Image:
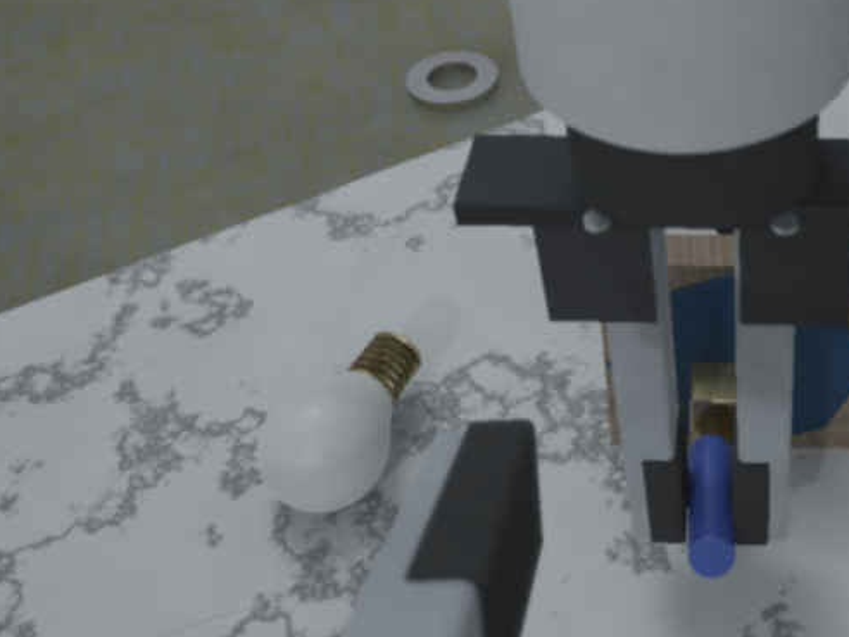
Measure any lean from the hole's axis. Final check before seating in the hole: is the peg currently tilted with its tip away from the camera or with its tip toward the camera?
It is tilted with its tip 3° away from the camera.
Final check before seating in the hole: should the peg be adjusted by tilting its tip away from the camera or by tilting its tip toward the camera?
It should be adjusted by tilting its tip 3° toward the camera.
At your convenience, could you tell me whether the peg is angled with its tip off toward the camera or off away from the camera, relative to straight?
Away
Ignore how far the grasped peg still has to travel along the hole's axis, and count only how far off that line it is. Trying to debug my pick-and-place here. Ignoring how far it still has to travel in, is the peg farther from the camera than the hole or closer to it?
Farther
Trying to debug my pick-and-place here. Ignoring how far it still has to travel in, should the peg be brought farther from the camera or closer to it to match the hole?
Closer
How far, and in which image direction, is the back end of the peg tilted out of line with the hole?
2° to the right
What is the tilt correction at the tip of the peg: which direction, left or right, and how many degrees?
Right, 2°
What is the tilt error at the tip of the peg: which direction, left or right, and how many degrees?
Left, 2°
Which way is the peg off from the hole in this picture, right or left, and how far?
Left, 2.7 mm
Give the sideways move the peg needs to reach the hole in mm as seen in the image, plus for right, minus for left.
+2.7 mm
